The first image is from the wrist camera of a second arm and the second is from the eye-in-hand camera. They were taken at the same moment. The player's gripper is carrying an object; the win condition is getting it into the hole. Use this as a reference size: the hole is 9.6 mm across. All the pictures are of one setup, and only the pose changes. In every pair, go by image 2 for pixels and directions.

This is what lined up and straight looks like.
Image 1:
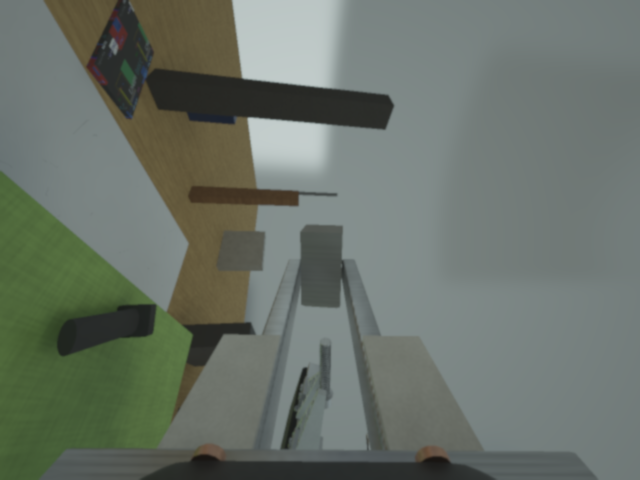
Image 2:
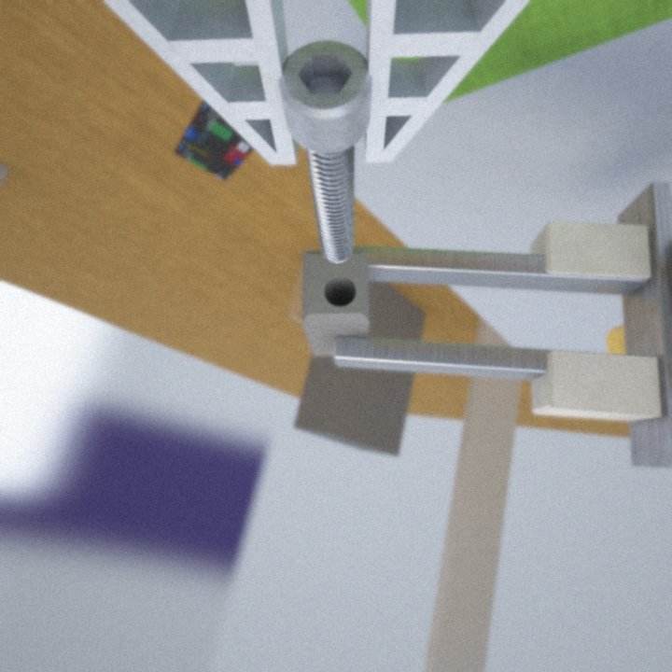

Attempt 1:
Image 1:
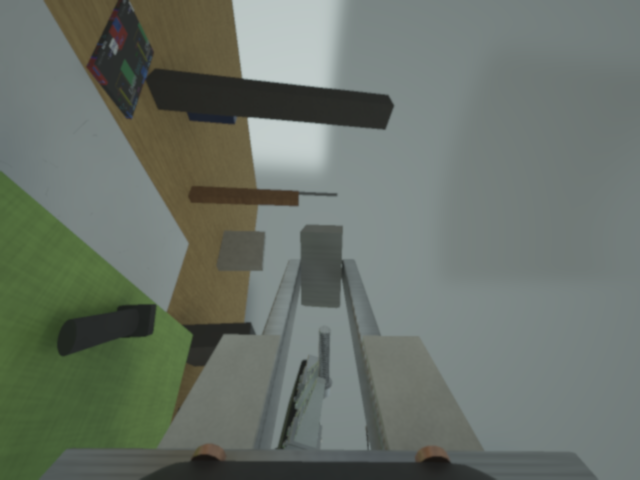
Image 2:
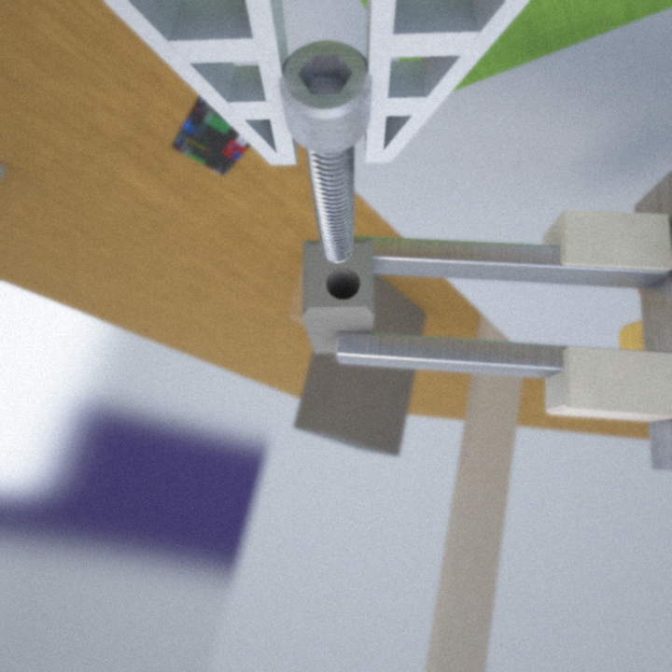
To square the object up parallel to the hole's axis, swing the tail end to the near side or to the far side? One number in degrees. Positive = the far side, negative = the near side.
0

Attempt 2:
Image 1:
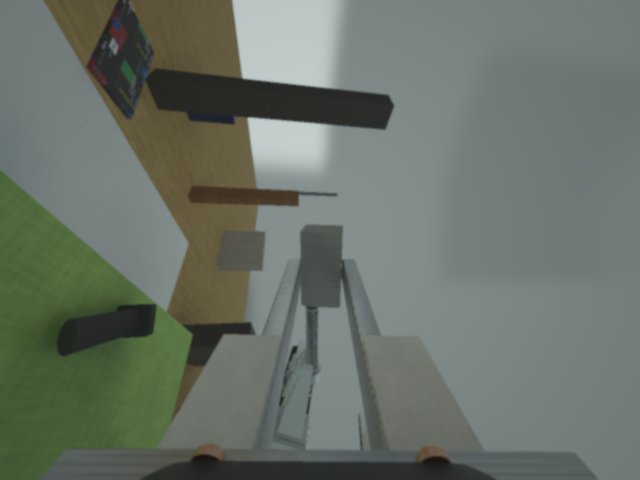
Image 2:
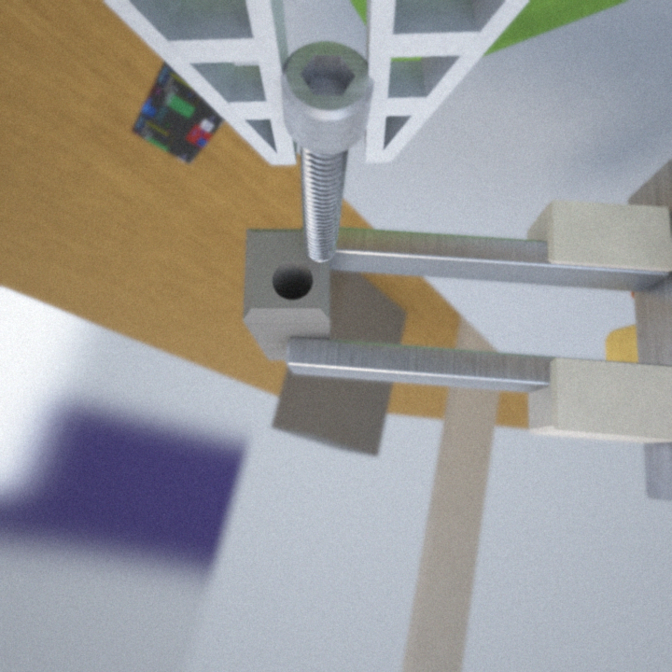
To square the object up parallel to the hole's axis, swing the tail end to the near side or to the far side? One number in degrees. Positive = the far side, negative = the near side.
1

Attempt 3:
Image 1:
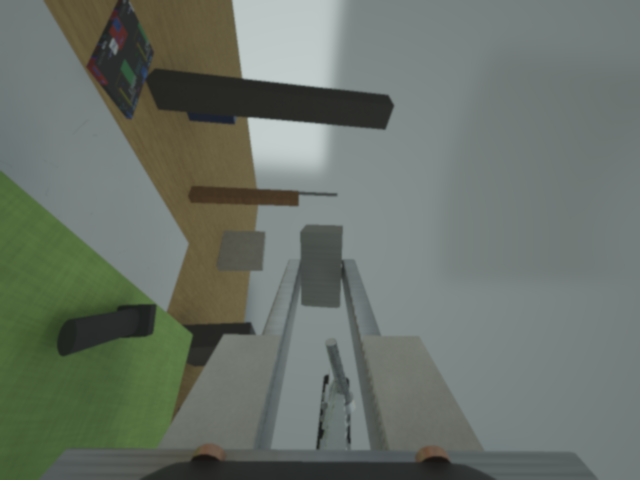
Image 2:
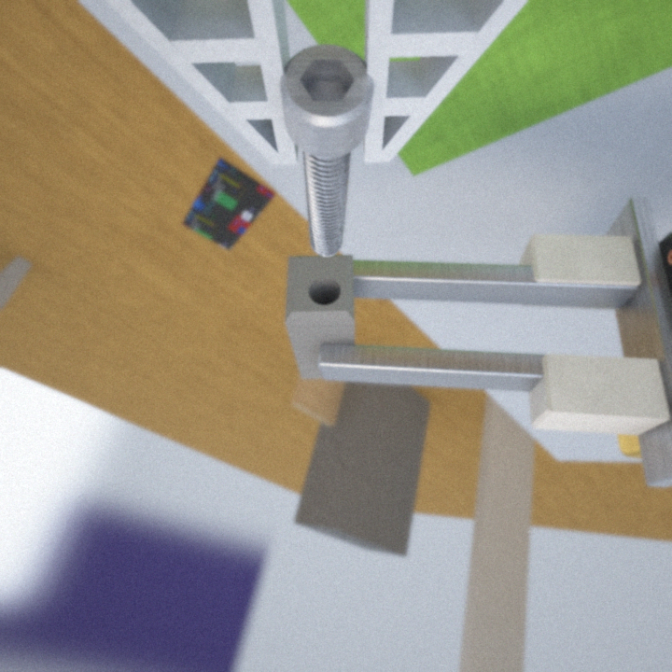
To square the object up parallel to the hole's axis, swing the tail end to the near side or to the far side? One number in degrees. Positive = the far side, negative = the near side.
15
